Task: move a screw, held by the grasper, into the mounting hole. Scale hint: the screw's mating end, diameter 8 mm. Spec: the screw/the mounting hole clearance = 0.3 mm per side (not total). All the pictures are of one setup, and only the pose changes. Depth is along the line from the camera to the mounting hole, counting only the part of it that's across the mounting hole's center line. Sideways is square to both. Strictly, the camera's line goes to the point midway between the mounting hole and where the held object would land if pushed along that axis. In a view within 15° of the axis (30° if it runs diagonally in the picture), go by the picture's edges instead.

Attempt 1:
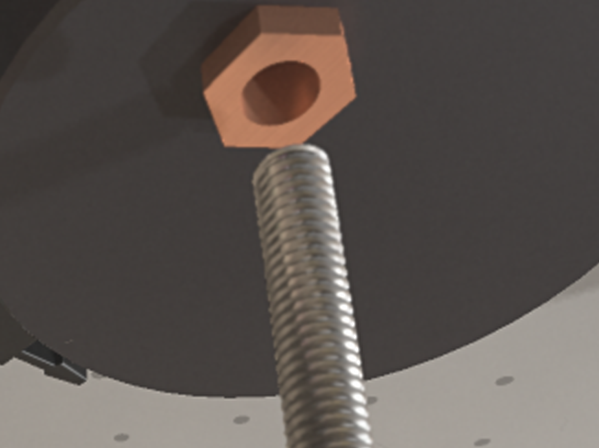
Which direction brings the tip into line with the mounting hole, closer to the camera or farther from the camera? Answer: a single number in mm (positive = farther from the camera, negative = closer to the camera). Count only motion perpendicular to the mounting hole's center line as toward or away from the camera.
0.0
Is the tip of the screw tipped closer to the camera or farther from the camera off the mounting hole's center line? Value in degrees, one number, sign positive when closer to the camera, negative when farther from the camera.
0.0

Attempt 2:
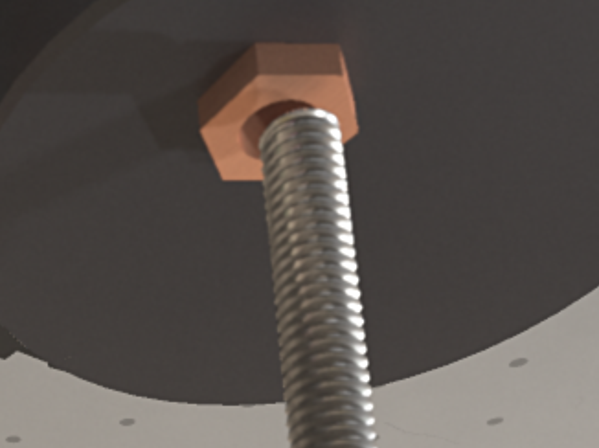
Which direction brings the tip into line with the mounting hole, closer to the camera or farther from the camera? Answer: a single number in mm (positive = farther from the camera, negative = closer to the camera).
3.6
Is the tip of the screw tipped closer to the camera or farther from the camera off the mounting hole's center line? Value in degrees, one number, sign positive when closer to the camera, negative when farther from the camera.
3.3
